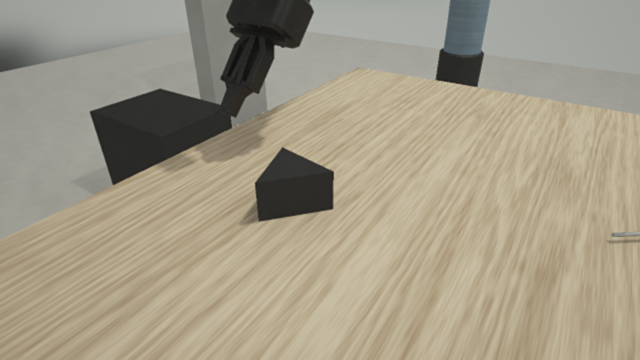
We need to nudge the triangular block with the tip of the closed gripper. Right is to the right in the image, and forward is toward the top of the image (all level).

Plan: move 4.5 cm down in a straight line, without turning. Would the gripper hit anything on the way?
No.
